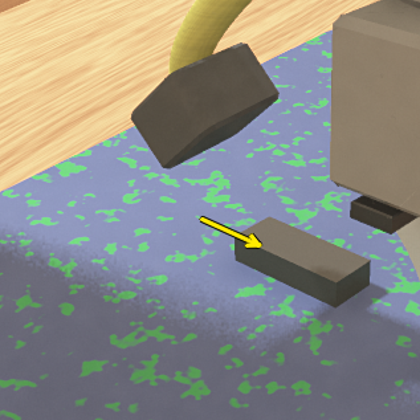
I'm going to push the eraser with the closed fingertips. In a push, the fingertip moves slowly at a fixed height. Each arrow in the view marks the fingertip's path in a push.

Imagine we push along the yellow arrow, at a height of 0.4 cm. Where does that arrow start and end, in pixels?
From (202, 219) to (258, 245)

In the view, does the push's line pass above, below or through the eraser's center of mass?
Through it

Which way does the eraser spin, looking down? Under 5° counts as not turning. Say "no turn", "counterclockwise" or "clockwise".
no turn
